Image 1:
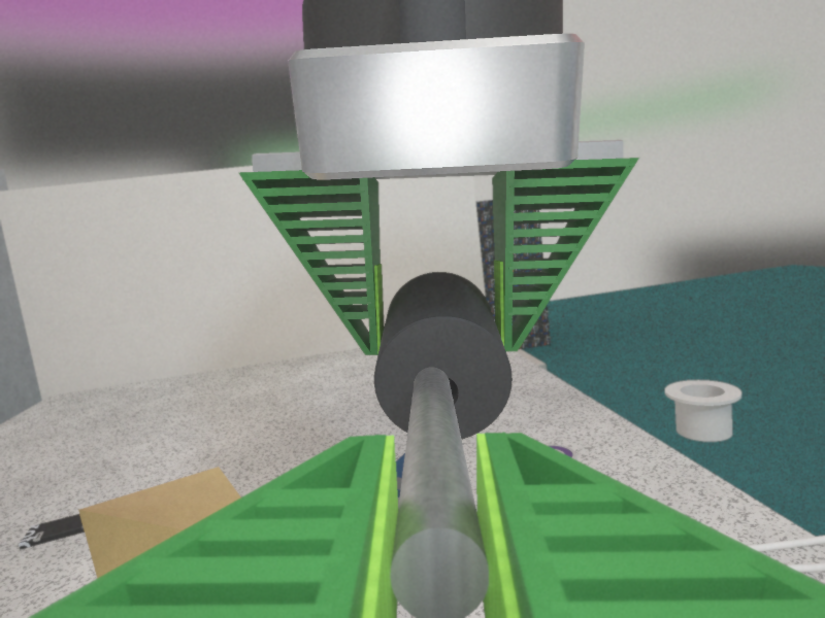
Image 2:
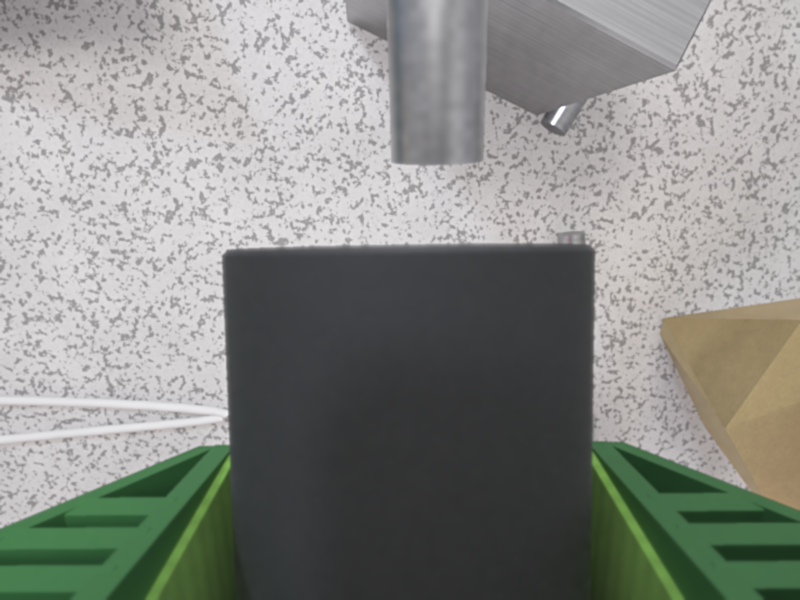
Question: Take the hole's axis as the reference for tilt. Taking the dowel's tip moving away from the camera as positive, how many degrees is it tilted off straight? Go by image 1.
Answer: 14.9°
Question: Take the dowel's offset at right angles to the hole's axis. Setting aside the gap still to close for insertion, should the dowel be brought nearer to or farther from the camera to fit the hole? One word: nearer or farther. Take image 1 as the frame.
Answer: farther
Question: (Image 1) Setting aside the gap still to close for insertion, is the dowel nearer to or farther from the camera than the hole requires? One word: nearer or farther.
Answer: nearer
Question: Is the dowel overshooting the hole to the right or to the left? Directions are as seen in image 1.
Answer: left
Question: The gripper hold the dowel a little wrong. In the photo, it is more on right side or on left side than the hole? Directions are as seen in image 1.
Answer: Left side
